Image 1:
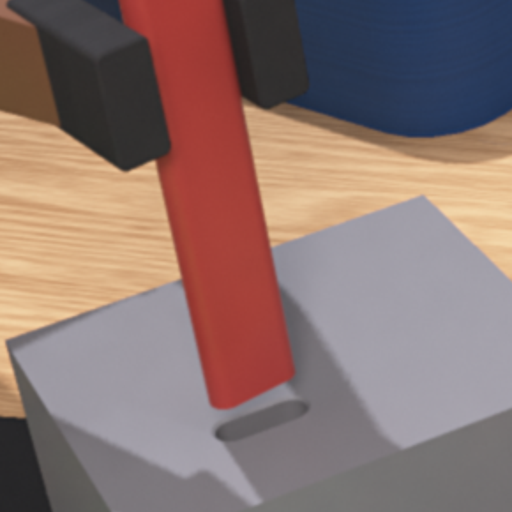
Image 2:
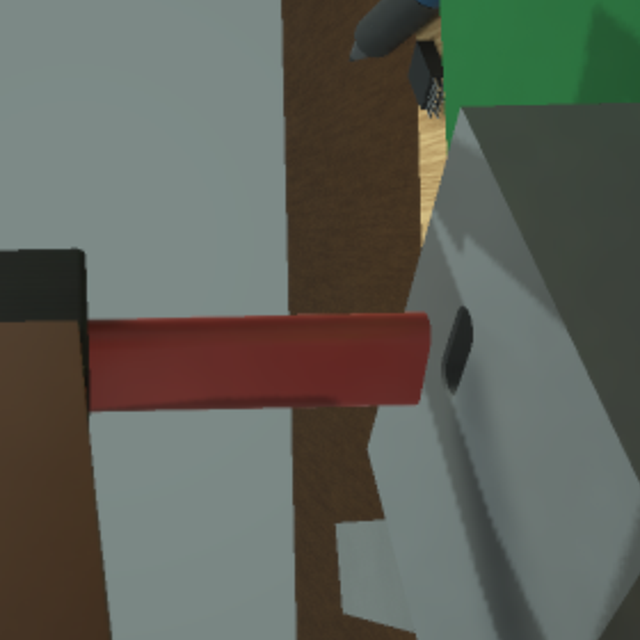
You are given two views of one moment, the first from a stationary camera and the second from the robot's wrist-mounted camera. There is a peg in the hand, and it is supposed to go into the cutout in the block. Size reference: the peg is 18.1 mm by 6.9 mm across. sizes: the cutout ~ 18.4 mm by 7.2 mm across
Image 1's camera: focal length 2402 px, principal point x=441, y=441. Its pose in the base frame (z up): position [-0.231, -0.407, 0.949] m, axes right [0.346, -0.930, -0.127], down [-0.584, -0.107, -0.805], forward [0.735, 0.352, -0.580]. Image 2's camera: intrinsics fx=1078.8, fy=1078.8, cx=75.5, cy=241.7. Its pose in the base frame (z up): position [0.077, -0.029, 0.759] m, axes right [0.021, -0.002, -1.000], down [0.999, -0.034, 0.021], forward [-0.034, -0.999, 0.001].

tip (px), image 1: x=252, y=386
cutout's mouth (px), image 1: x=260, y=418
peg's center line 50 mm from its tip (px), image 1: x=203, y=152
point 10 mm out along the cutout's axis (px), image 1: x=251, y=374
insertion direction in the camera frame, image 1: [0.13, 0.80, 0.58]
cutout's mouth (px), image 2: x=456, y=353
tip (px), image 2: x=419, y=359
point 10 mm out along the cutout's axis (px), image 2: x=398, y=354
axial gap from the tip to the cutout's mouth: 6.6 mm
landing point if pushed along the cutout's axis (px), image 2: x=458, y=358
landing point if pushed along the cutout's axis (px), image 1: x=258, y=415
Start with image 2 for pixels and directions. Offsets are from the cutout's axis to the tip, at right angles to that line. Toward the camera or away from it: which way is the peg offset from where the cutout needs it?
Toward
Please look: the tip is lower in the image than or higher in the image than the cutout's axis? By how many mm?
lower, 0.9 mm
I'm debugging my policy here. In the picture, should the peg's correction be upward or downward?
Upward
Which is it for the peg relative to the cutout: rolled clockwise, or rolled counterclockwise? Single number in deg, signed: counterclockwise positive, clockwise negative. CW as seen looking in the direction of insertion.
11
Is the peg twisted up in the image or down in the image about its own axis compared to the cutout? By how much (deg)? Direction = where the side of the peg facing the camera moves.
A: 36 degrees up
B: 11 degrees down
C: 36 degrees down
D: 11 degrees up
D
